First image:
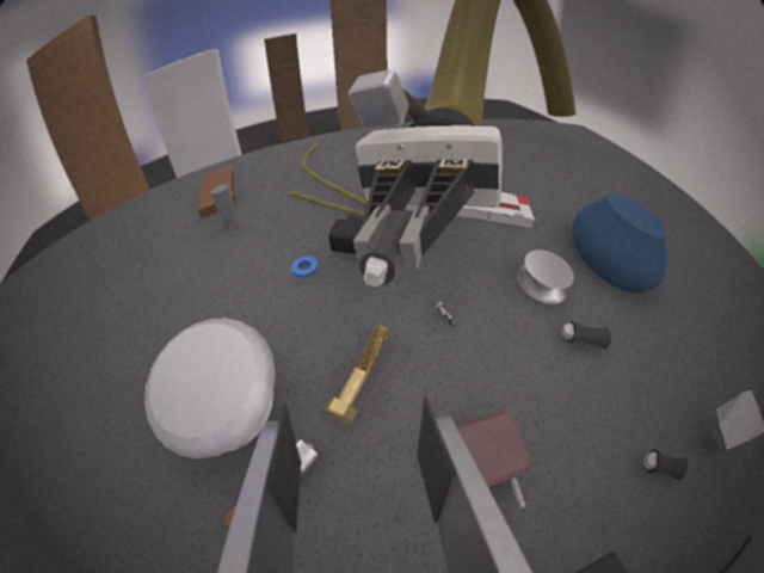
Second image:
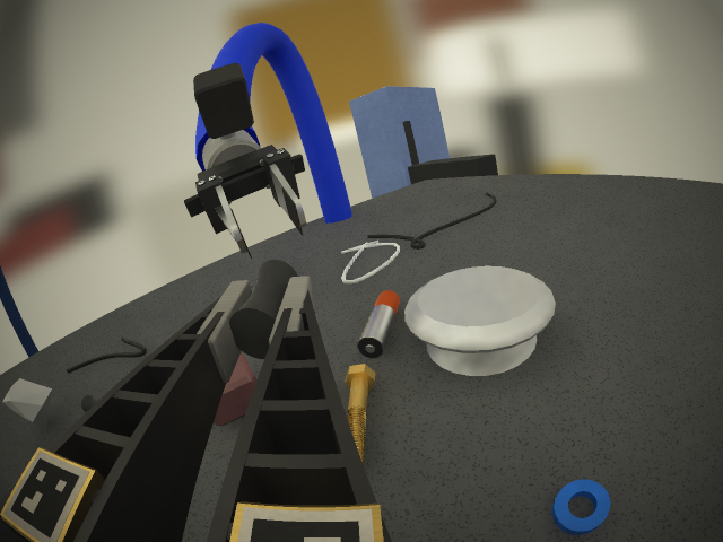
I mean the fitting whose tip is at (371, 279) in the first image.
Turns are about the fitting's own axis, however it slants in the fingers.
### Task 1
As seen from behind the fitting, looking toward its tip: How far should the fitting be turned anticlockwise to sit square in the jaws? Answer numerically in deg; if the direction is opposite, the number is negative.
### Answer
-19
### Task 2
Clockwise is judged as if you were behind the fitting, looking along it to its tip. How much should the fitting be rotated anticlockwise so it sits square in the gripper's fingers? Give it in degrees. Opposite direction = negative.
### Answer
-19
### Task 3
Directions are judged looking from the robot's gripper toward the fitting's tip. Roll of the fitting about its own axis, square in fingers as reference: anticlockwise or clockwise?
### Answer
Anticlockwise
